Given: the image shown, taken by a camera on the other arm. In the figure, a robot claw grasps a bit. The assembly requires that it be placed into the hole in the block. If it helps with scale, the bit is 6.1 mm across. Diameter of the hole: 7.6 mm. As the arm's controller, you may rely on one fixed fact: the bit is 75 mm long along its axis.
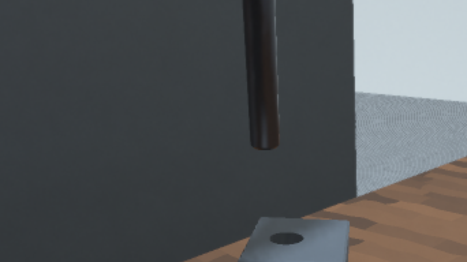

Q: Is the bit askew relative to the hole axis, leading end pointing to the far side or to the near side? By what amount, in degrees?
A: 2.6° to the far side
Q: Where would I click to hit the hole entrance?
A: (286, 238)
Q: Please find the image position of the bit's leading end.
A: (265, 147)
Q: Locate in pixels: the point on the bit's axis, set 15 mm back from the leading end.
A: (261, 72)
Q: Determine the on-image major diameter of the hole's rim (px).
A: 35
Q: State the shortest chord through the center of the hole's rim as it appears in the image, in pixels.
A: 12
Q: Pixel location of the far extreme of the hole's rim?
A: (286, 232)
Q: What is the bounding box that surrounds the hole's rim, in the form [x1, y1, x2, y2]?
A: [269, 232, 303, 244]
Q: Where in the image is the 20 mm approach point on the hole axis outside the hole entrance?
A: (285, 147)
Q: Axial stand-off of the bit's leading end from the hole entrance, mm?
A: 20 mm
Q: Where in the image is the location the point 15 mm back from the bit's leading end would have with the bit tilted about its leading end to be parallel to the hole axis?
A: (263, 71)
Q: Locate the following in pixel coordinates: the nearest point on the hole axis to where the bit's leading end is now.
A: (285, 148)
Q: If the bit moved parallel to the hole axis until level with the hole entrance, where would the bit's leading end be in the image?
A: (267, 236)
